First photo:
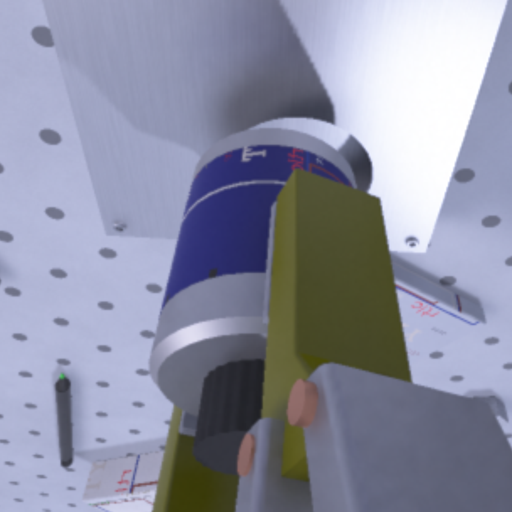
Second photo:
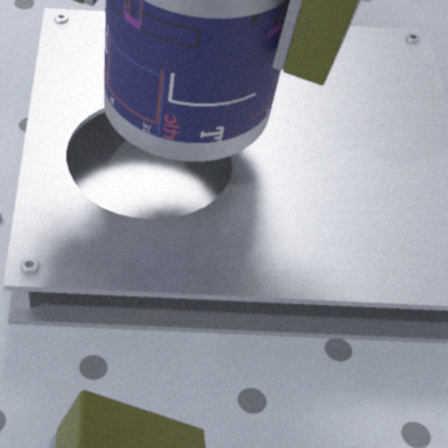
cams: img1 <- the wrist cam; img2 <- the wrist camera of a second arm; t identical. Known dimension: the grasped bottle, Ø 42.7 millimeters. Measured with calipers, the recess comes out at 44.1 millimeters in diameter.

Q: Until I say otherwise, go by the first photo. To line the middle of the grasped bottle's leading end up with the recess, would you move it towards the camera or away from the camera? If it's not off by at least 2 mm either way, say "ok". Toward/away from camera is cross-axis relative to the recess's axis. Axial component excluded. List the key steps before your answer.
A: The first photo: leading end at (274, 184), recess at (297, 175)
The second photo: leading end at (186, 106), recess at (149, 155)
Let g be the gap along the axis, d the offset away from the first photo's camera, and s the offset to the right in the first photo
s ≈ -6.2 mm
In the first photo it looks 2.5 mm out along the axis: 0.71 g + 0.7 d + 0.02 s = 2.5
In the second photo it looks 8.3 mm across the axis (right is positive): -1.0 d + 0.04 s = 8.3
Solving: g = 12.1 mm, d = -8.5 mm
=> Away
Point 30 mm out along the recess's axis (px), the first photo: (293, 261)
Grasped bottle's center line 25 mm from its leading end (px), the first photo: (268, 262)
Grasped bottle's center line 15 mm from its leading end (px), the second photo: (192, 59)
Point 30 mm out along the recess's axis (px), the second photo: (157, 63)
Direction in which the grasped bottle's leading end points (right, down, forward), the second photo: [-0.06, 0.60, 0.80]
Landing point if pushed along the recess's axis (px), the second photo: (181, 141)
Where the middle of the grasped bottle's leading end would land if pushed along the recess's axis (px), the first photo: (277, 153)
